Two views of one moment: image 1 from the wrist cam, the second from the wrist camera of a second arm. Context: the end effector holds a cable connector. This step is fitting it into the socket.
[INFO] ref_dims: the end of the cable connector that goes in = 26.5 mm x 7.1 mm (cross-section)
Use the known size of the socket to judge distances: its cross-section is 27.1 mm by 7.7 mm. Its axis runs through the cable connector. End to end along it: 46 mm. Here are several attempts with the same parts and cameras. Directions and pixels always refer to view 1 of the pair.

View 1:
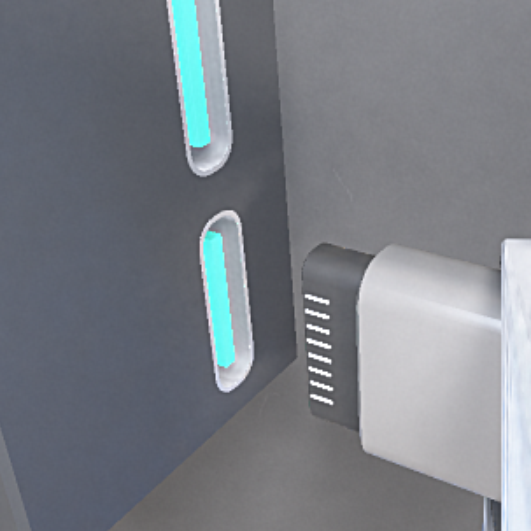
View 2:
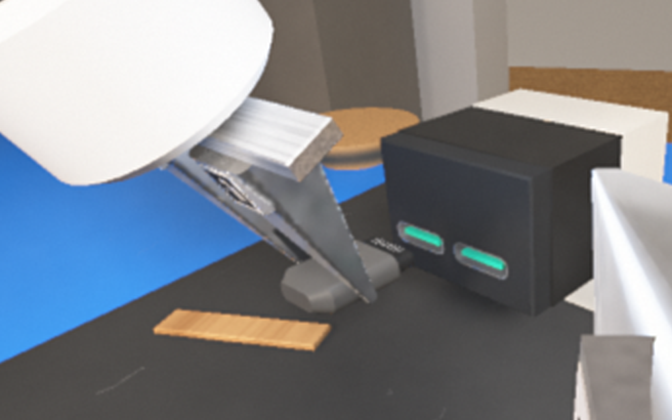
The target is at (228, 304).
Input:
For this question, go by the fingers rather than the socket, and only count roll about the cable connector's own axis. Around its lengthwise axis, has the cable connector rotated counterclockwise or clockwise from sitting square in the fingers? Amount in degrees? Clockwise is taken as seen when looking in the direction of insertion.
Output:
0 deg
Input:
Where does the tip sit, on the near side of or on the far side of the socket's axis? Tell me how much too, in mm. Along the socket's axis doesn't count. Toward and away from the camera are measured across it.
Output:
0 mm
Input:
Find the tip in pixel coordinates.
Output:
(319, 333)
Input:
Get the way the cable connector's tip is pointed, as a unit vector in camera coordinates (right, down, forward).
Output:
[-0.87, -0.25, 0.42]
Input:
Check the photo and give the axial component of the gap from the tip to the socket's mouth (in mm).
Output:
15

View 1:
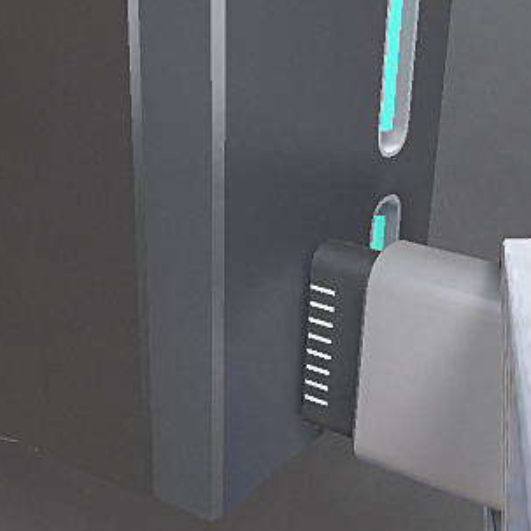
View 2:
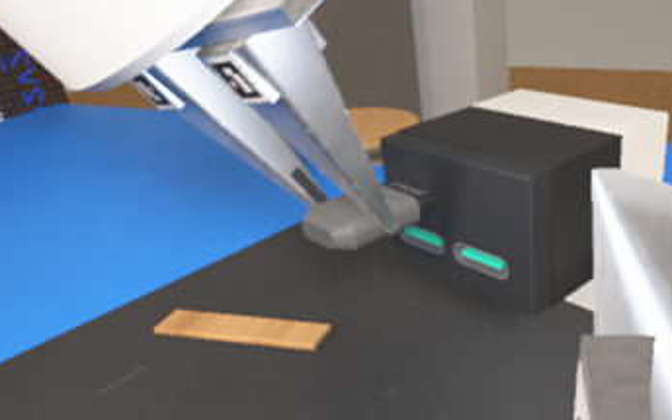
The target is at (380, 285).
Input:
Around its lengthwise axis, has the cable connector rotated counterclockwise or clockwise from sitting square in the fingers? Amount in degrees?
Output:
11 deg clockwise
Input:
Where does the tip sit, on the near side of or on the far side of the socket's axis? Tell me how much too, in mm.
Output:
18 mm to the near side
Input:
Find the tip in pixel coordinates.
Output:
(319, 333)
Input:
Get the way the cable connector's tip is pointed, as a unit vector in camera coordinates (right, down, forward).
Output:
[-0.87, -0.25, 0.42]
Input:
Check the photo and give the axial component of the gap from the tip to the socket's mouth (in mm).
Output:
1
